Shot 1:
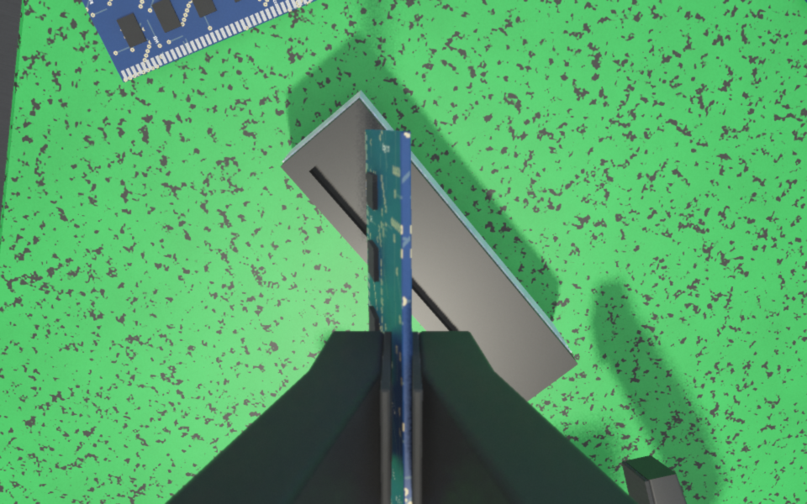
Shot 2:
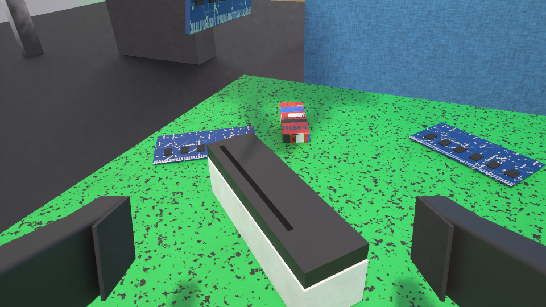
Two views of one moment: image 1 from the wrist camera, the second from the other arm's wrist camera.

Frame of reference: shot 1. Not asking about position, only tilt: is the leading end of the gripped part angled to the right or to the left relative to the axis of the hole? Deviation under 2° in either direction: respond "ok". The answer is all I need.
Left

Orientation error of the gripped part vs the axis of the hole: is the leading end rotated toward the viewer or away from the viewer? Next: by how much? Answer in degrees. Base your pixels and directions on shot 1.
Away, 6°

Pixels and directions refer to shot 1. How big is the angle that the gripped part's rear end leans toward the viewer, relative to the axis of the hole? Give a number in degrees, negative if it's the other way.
6

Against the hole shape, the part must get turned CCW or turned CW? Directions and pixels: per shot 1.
CCW

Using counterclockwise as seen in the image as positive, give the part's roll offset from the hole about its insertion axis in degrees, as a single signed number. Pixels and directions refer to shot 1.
-40

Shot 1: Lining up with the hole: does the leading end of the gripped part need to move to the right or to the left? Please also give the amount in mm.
Right, 9 mm

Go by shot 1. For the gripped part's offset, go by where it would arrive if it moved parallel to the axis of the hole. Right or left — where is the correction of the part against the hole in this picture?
Right

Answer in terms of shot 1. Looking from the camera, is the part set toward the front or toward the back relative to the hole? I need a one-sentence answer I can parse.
It is set toward the front.

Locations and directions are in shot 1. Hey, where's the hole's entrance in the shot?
(400, 268)

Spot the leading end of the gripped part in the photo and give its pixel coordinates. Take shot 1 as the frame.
(372, 330)

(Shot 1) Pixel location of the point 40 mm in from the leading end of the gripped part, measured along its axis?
(399, 397)

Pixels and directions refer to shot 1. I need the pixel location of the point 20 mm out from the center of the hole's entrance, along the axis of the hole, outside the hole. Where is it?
(403, 287)

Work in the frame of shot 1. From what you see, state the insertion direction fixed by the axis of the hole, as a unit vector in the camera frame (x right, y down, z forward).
[-0.04, -0.28, 0.96]

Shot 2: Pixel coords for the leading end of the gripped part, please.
(225, 21)

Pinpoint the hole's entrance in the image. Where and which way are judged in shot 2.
(250, 180)

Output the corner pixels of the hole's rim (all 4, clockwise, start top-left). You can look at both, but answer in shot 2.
(219, 146), (223, 145), (293, 228), (287, 230)

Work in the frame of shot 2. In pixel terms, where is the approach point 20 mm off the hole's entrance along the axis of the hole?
(247, 150)

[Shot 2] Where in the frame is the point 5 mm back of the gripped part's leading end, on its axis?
(226, 10)

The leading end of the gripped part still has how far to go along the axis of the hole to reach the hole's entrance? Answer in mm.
84 mm

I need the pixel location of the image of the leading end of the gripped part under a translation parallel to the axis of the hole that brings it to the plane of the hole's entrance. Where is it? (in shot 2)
(239, 167)

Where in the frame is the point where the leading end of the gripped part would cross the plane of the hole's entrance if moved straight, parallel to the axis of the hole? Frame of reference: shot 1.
(371, 234)

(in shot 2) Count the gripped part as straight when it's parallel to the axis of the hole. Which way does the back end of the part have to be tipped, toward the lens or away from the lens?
Toward the lens

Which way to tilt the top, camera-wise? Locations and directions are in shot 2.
Toward the camera.

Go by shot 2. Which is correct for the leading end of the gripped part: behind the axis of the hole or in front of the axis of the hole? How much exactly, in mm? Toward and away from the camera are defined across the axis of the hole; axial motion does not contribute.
Behind, 15 mm
